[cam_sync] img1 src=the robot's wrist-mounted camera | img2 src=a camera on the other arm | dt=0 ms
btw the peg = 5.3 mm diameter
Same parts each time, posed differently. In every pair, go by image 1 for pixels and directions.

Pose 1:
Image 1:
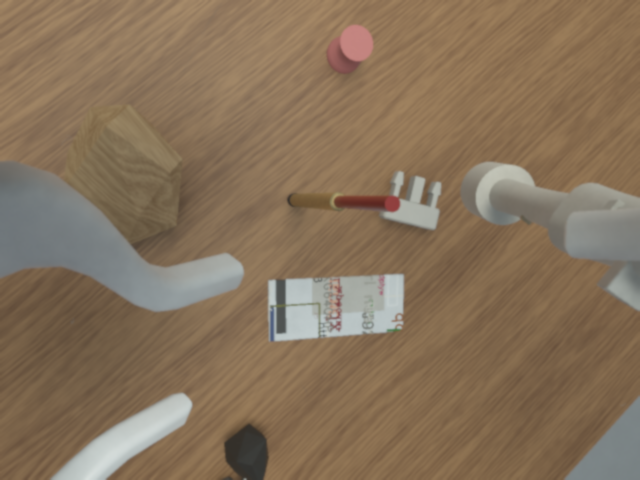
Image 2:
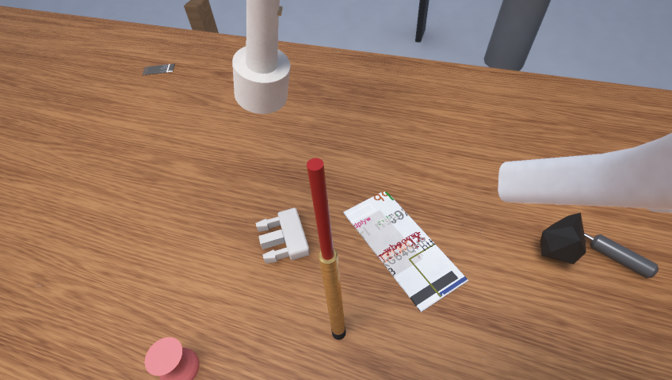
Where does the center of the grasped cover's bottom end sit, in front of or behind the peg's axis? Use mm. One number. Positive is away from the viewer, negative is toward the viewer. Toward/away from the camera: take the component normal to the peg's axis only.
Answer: +25.0
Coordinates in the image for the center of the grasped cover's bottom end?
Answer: (487, 189)
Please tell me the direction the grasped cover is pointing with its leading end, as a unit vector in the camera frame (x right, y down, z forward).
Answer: [-0.04, -0.23, 0.97]

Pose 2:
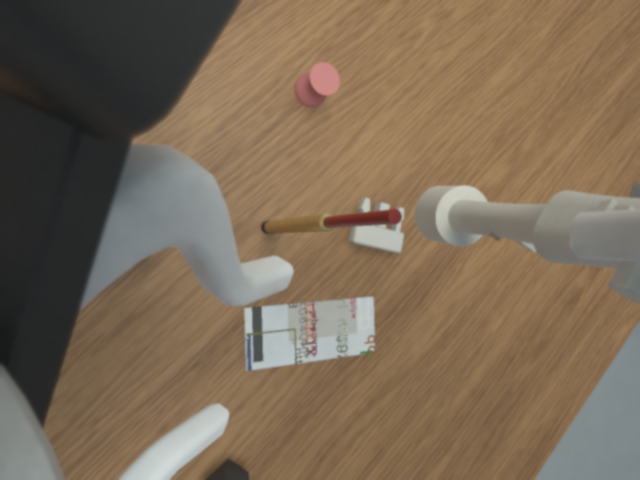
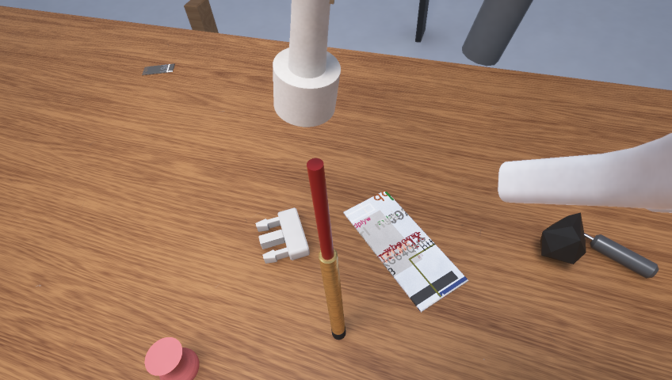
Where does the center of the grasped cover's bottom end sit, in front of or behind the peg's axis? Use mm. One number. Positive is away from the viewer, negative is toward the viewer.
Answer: +1.8
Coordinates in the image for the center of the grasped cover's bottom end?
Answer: (439, 213)
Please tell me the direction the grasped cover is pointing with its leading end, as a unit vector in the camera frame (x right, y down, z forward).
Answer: [-0.26, -0.11, 0.96]

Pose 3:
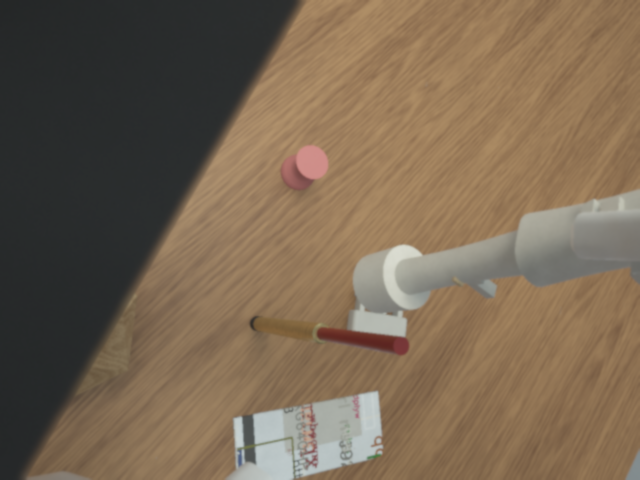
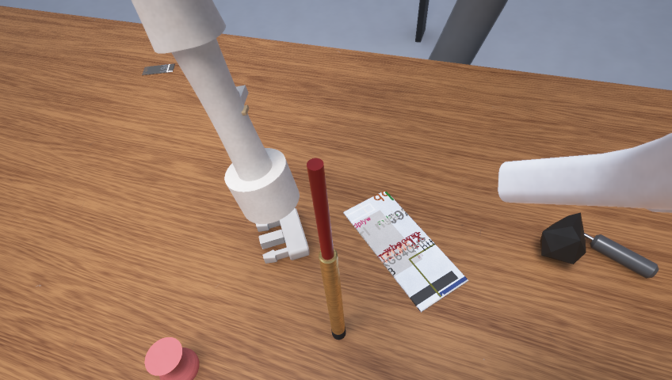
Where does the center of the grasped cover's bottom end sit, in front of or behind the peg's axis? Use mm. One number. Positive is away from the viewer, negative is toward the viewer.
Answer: -9.7
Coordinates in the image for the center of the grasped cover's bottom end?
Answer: (376, 283)
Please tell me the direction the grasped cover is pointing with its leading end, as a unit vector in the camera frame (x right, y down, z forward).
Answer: [-0.54, 0.21, 0.82]

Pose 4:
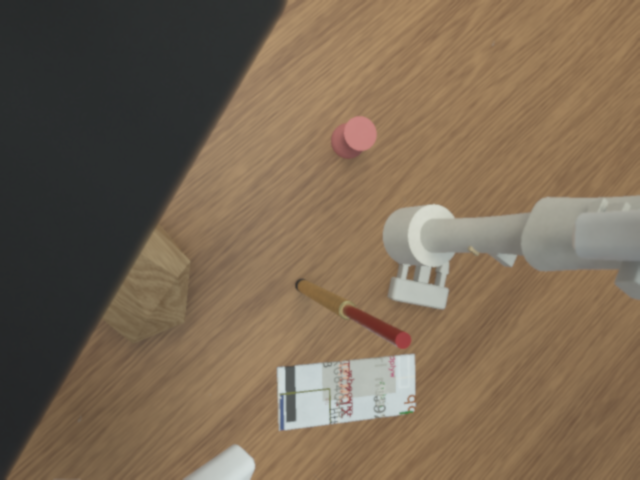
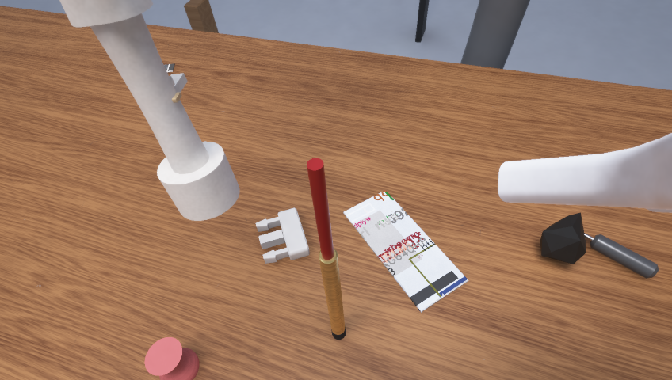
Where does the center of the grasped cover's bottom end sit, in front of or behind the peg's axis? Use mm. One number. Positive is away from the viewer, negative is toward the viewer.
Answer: -11.7
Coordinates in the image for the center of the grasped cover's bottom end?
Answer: (406, 236)
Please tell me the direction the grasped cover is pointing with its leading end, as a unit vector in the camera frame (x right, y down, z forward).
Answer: [-0.40, 0.00, 0.92]

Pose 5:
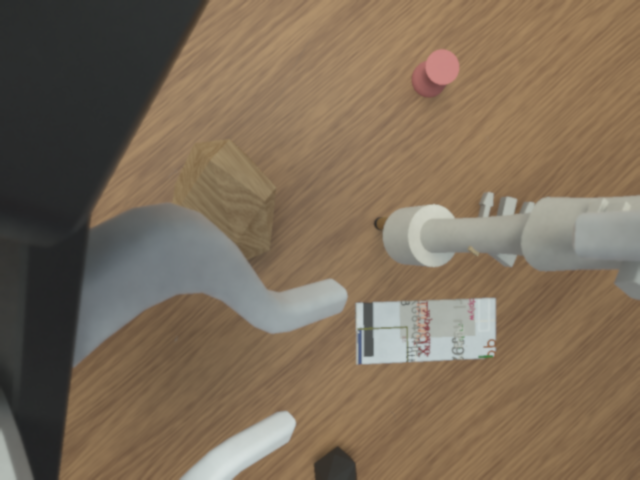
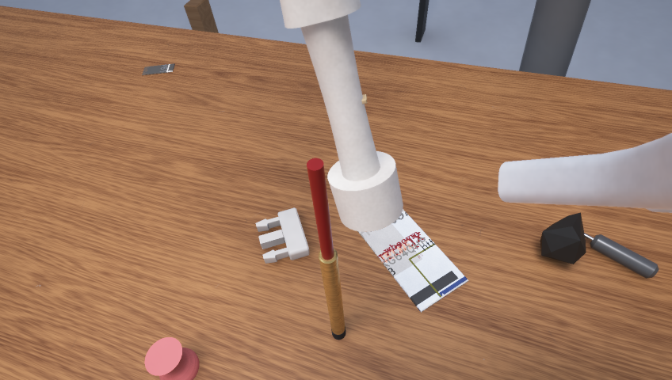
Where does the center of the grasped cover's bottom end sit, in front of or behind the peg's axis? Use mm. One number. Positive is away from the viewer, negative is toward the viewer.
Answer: -27.6
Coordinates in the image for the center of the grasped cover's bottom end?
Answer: (406, 236)
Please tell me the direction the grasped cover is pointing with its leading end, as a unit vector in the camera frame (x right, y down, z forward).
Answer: [-0.40, 0.00, 0.92]
